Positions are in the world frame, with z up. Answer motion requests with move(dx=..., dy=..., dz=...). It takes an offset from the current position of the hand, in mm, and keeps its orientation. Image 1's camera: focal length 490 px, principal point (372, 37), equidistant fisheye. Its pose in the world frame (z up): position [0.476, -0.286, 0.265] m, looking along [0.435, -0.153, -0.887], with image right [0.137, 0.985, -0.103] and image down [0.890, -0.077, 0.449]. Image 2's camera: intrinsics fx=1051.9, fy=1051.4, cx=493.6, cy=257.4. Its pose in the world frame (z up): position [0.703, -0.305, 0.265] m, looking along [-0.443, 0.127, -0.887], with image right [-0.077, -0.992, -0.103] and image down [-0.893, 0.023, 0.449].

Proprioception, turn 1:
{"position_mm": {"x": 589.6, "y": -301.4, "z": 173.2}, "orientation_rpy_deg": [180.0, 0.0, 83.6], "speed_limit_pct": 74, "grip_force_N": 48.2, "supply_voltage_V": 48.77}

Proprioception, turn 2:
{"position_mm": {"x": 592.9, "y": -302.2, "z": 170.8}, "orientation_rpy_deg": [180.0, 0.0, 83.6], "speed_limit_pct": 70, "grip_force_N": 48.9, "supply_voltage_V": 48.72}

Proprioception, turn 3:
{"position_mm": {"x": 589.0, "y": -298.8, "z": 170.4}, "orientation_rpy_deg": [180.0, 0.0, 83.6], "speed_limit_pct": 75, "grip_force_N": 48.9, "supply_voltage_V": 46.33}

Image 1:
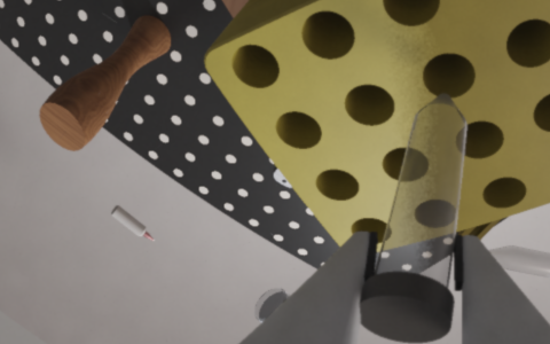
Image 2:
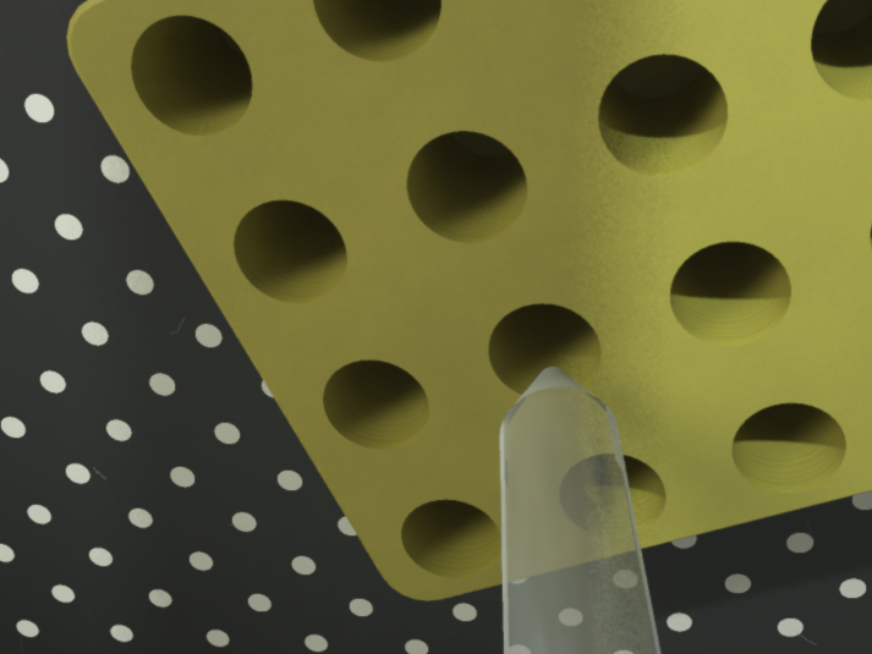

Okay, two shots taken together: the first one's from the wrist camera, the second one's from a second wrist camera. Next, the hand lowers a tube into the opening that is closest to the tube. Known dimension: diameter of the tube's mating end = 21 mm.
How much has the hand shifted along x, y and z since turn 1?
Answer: {"x": -0.6, "y": 2.6, "z": -2.8}

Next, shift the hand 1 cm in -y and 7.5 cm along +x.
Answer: move(dx=75.0, dy=-10.0, dz=0.0)

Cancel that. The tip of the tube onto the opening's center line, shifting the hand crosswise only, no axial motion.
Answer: move(dx=-2.5, dy=2.6, dz=0.0)
